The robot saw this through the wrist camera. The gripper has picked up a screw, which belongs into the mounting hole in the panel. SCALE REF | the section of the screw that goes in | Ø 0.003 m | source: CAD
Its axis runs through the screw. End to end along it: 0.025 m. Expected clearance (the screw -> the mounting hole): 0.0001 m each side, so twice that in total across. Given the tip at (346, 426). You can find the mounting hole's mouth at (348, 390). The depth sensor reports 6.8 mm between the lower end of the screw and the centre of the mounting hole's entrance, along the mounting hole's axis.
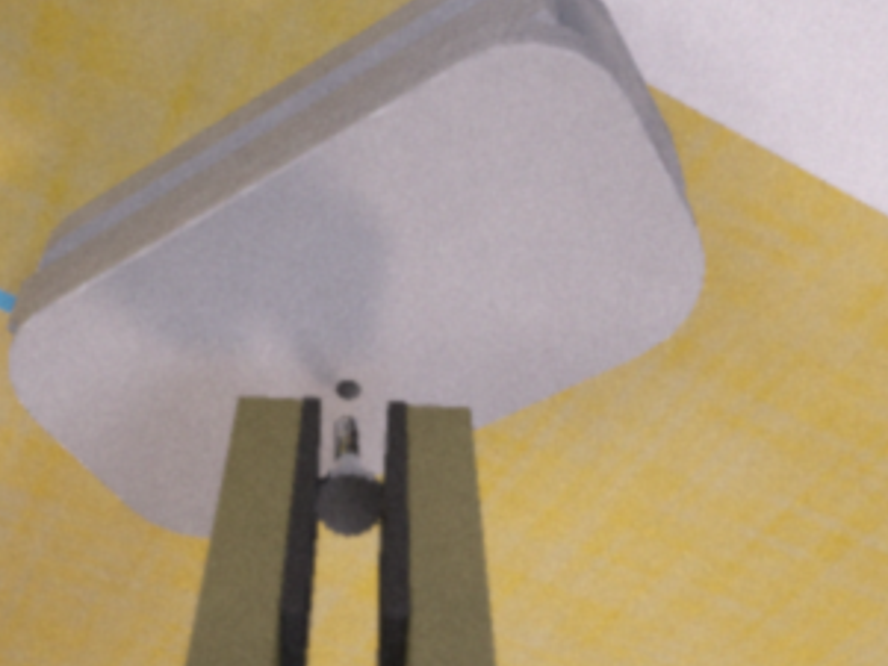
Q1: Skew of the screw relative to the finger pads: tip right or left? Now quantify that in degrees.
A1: 2° left
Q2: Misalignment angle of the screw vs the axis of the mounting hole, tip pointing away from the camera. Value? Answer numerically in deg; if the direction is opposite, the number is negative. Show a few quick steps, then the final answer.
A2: If it were straight, the screw would be seen about 41° from end-on
It's seen about 19° from end-on
Its back end leans 41 - 19 = 22° toward the camera, so its tip points away from the camera
So: 22
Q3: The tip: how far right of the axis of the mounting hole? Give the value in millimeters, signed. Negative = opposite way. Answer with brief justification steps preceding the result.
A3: Tip at (346, 426), mounting hole at (348, 390)
Gap along the axis ≈ 6.8 mm
Pushed straight in, it lands at (348, 390)
Its miss has a component of 0.1 px right
Scale that way ≈ 8.13 px/mm
Offset = 0.1 / 8.13 = 0.0 mm
So: 0.0
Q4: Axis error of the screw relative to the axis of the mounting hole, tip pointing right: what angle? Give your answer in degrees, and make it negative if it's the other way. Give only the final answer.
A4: -2
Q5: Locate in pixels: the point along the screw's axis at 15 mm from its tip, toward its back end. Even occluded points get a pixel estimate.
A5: (348, 471)
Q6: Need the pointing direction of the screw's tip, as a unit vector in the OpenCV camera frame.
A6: [-0.03, -0.42, 0.90]
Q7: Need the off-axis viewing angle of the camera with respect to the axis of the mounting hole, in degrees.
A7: 40
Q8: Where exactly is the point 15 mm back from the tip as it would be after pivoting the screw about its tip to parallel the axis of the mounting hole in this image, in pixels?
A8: (341, 515)
